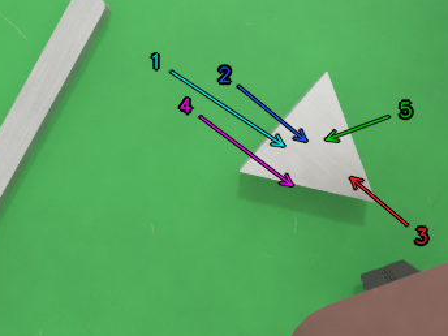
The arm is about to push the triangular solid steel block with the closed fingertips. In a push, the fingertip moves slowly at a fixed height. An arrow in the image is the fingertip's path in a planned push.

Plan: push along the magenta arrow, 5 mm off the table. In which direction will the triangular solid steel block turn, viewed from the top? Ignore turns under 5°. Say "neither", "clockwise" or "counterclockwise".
counterclockwise

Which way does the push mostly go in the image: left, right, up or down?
right

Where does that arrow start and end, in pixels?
From (200, 116) to (291, 185)
